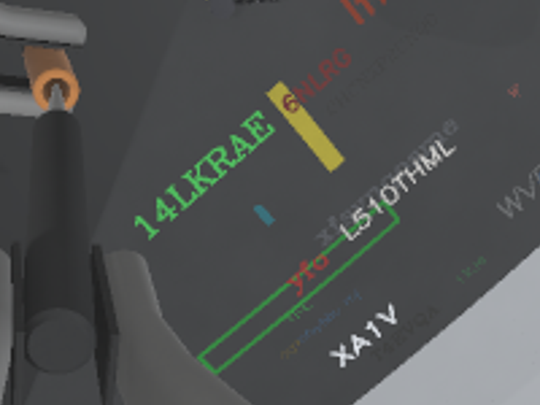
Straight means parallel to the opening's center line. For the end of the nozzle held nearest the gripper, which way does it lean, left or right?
left

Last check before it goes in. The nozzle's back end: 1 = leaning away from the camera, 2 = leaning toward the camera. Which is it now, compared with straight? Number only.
2

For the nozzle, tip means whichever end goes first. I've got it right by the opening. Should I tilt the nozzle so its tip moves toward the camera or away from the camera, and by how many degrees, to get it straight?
Tip toward the camera, 2°

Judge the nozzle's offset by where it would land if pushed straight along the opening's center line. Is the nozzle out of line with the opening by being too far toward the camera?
Yes

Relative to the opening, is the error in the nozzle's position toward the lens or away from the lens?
Toward the lens
